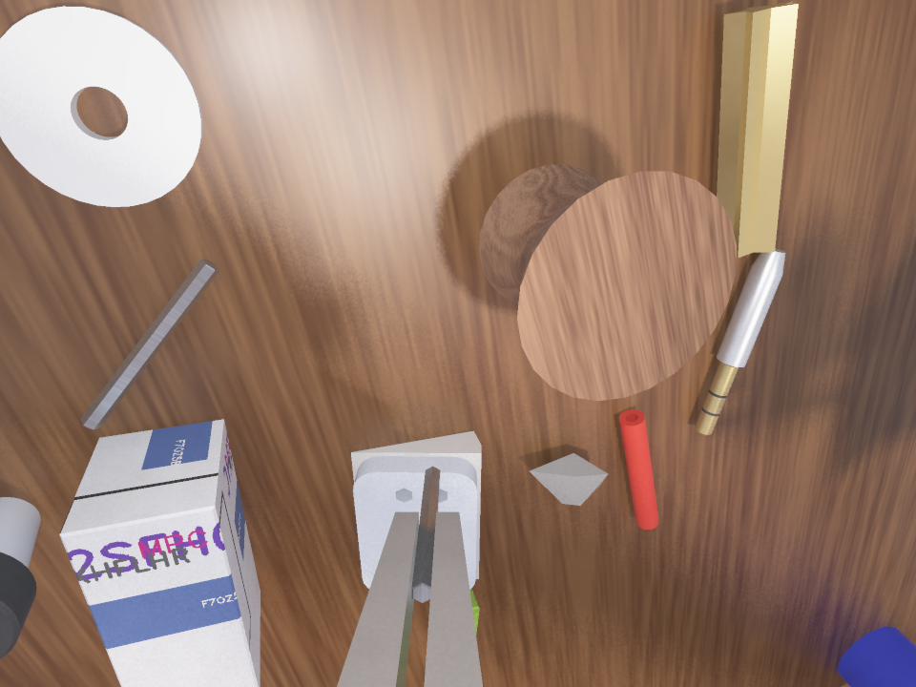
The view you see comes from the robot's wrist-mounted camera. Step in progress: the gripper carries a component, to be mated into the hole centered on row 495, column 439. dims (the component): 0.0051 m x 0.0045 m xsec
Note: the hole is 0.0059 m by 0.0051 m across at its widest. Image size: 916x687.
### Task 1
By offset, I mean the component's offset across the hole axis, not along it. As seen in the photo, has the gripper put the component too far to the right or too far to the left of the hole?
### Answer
It has put it too far to the left.
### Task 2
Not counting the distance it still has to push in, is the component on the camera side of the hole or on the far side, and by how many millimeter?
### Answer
On the camera side, 9 mm.
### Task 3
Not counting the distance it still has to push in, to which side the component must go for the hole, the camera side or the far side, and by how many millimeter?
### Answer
To the far side, 9 mm.
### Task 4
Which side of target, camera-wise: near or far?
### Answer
Near.
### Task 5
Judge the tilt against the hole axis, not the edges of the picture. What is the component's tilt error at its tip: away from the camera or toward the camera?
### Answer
The tip is off by 12° away from the camera.
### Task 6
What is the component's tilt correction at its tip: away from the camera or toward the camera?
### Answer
The tip needs 12° toward the camera.
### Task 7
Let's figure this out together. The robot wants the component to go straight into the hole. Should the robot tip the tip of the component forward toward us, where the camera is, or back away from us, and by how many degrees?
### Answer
Forward toward us, 12 degrees.
